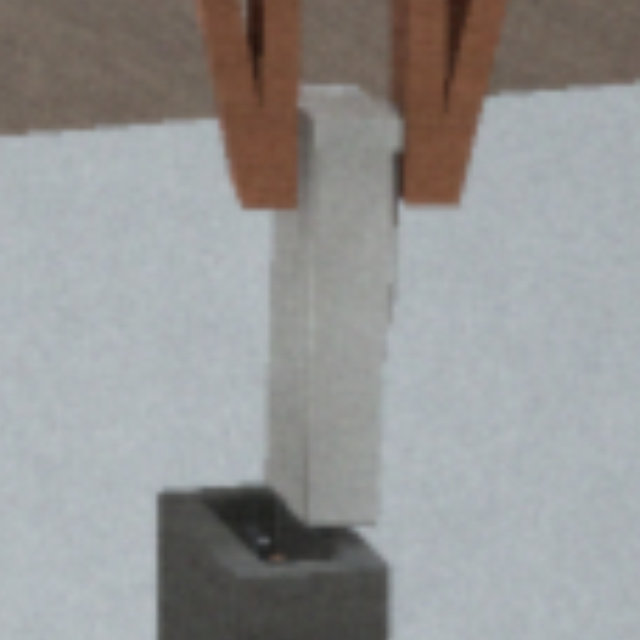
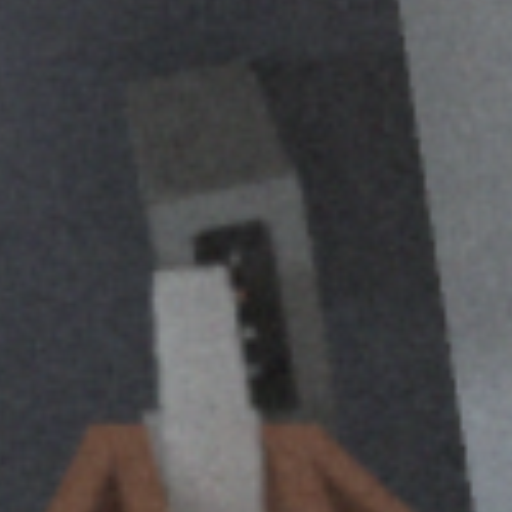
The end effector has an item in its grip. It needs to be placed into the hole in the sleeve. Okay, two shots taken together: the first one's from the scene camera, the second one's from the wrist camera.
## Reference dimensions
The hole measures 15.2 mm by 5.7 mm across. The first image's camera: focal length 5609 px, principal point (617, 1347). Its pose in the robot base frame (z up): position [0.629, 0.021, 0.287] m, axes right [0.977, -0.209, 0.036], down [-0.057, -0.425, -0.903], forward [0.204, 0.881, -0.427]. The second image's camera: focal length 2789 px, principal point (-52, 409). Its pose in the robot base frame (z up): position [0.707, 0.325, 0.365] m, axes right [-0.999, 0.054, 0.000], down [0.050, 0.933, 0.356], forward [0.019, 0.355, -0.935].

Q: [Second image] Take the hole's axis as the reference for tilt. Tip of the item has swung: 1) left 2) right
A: 2
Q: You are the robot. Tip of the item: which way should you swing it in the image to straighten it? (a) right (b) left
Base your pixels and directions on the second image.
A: b
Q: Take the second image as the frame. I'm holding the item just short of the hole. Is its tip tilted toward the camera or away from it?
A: Toward the camera.
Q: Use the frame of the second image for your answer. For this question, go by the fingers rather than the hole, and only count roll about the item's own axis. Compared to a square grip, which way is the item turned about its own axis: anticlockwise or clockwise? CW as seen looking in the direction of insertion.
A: anticlockwise
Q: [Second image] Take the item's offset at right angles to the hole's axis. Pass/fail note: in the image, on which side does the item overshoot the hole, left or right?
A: Left
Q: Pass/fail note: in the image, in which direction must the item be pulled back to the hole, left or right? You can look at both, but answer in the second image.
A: Right
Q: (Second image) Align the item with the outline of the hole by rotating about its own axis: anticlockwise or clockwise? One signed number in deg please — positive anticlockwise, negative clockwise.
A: 7
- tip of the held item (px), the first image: (321, 504)
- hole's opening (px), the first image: (271, 528)
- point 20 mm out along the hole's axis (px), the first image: (274, 241)
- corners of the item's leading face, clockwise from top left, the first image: (263, 481), (339, 482), (381, 527), (302, 527)
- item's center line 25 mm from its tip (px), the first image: (333, 139)
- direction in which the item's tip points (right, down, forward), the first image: [-0.05, 0.94, 0.34]
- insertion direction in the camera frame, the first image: [-0.04, 0.90, 0.43]
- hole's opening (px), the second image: (246, 321)
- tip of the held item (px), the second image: (194, 361)
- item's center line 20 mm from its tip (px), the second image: (210, 485)
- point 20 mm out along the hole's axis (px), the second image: (276, 418)
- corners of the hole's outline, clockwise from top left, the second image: (190, 232), (268, 217), (301, 408), (225, 423)
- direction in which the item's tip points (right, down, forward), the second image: [0.03, -0.43, 0.90]
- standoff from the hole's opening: 0.8 mm
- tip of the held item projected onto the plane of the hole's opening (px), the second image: (194, 357)
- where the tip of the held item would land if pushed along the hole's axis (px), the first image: (321, 516)
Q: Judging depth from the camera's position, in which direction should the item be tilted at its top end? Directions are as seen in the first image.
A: Toward the camera's position
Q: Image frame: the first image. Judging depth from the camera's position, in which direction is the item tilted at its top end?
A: Away from the camera's position
